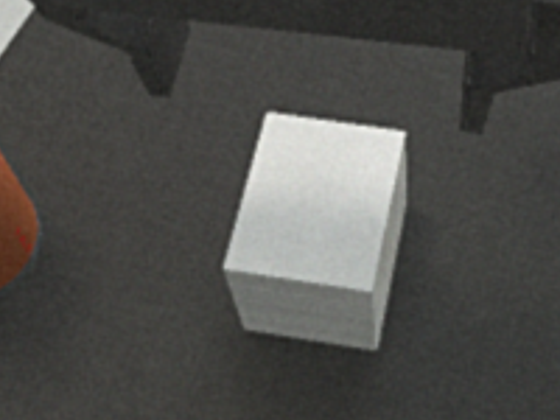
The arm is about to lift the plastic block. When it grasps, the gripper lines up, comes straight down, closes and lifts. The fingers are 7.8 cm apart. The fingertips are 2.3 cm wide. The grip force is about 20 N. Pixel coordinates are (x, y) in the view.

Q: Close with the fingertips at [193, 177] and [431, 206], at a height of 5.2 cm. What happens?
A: The fingers miss it, and close on air.
